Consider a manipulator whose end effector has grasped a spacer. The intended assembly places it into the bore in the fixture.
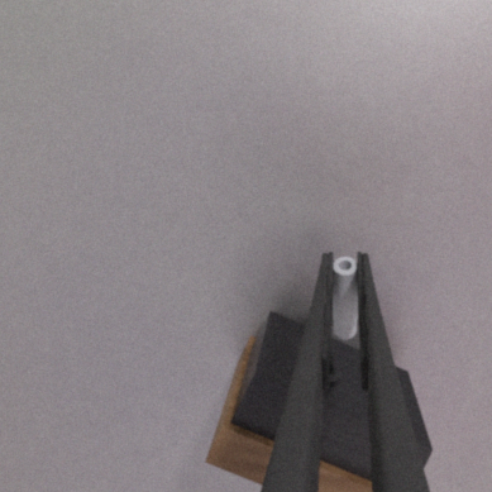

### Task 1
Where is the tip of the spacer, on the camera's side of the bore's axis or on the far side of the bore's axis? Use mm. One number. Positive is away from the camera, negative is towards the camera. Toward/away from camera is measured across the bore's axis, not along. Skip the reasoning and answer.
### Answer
-2.1

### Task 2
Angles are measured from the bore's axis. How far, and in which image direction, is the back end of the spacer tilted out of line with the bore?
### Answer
19.1° to the left

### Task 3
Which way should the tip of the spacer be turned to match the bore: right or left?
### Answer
Left

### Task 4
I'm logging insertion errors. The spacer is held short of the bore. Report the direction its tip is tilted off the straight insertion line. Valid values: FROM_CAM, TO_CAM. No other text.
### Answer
FROM_CAM

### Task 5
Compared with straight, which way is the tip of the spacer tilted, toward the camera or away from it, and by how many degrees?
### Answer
Away from the camera, 25.3°
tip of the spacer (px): [345, 328]
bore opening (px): [322, 360]
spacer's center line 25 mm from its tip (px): [345, 274]
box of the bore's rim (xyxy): [311, 349, 334, 372]
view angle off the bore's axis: 56.7°
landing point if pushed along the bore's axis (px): [326, 367]
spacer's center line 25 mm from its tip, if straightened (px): [374, 269]
